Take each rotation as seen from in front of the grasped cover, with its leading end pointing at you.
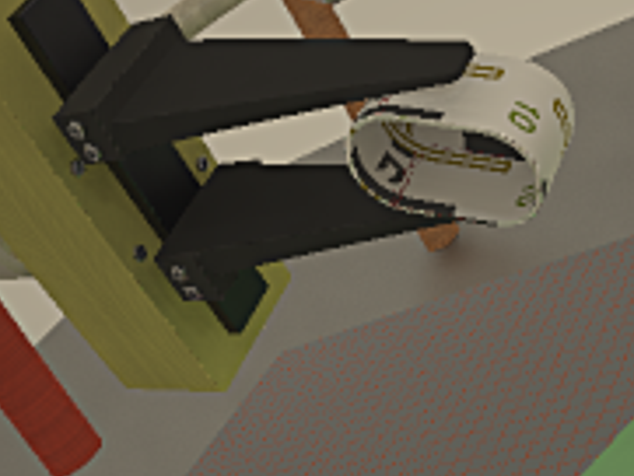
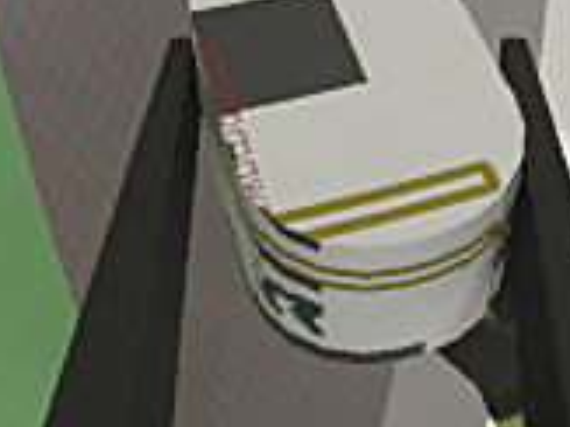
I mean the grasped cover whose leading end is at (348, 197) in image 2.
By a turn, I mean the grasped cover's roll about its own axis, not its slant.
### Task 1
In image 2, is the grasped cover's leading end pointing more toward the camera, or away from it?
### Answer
Away
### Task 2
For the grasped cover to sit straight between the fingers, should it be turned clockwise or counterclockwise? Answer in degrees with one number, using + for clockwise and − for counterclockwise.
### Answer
-17.6
